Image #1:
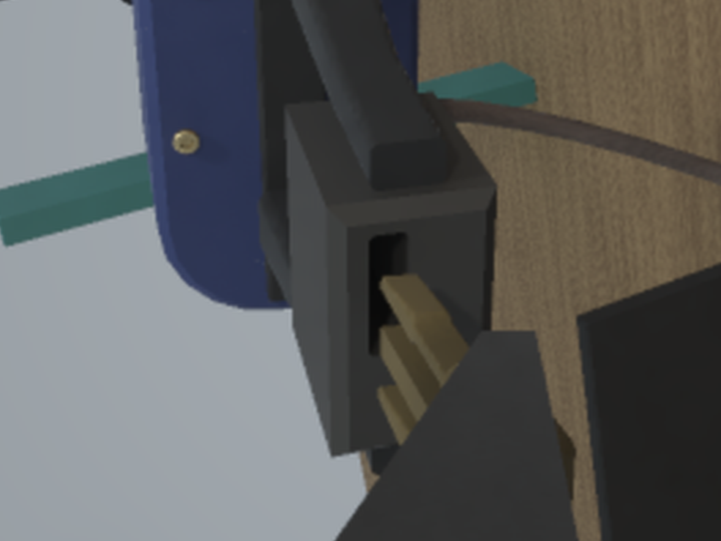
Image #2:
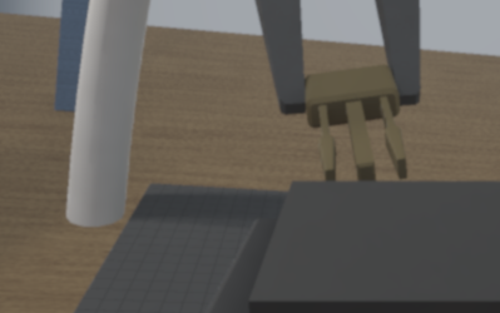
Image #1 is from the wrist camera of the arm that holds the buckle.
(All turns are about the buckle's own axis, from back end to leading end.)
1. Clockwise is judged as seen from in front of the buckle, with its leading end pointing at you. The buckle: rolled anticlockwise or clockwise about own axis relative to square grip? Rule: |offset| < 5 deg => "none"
none
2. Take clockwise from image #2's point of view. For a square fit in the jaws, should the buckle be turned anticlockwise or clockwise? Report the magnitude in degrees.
clockwise, 3.9 deg
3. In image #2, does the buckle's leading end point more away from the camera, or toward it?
toward
